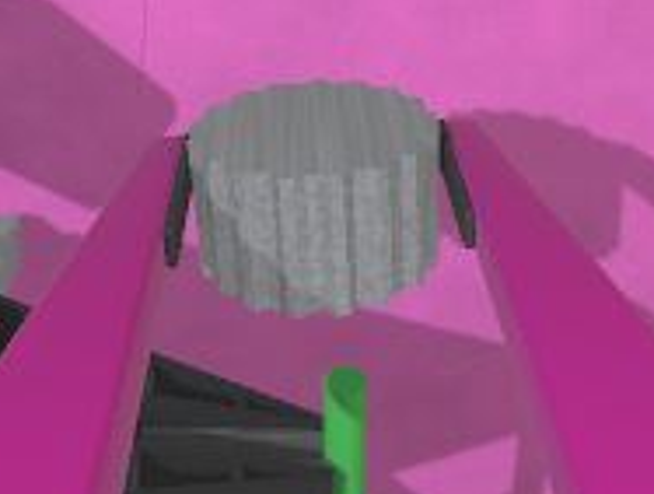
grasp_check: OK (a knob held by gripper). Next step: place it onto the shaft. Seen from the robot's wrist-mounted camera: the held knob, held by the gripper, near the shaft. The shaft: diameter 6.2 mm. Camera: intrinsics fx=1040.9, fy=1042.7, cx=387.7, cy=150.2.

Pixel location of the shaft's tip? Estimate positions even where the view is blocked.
x=345, y=379

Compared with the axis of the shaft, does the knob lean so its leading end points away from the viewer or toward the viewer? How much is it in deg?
4° toward

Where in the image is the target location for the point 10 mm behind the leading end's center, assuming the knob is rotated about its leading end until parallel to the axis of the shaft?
x=321, y=189

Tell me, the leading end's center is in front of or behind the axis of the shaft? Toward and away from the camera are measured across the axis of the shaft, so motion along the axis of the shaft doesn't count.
behind

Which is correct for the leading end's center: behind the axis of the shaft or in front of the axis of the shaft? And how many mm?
6.3 mm behind

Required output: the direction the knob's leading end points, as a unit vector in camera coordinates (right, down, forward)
[0.02, 0.91, 0.41]

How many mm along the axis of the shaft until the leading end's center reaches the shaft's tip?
17.6 mm

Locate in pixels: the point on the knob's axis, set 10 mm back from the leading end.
x=317, y=186

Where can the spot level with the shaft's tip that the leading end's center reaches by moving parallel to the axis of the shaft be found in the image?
x=322, y=351

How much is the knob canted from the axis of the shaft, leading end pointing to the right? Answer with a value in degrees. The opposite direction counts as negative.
3

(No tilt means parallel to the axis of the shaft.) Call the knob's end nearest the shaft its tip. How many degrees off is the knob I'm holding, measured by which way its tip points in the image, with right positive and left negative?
3°

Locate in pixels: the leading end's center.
x=321, y=251
